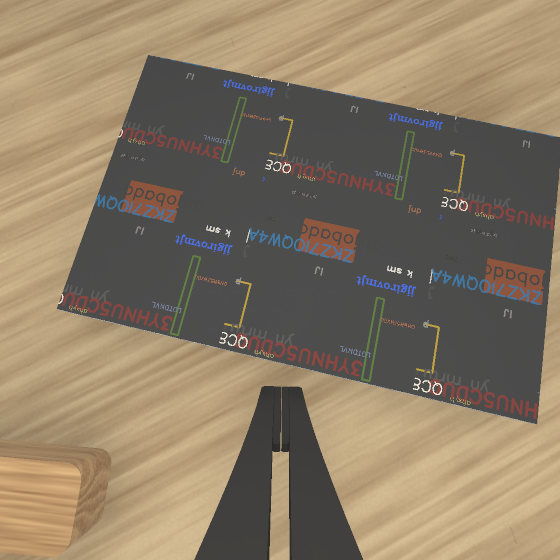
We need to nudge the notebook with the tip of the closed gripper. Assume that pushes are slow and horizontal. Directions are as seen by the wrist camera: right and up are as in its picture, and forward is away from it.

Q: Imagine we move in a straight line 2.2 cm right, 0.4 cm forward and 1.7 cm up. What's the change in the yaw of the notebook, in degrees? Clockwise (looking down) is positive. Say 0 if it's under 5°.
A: -12

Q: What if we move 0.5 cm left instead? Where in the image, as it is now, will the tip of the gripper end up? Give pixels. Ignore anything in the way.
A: (265, 390)
